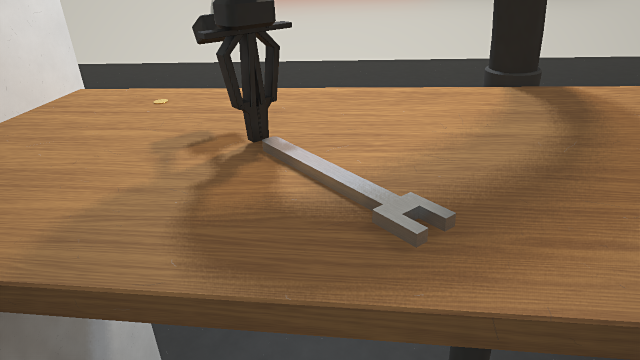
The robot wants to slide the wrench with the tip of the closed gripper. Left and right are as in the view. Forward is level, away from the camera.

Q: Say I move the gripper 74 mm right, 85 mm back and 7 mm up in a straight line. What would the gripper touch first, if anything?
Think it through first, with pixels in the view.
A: Path of the gripper's tip: (258, 138) to (319, 159)
Height above the table: 5 mm to 12 mm
After 16 mm, a finger hits the wrench at (268, 137).
Answer: The wrench
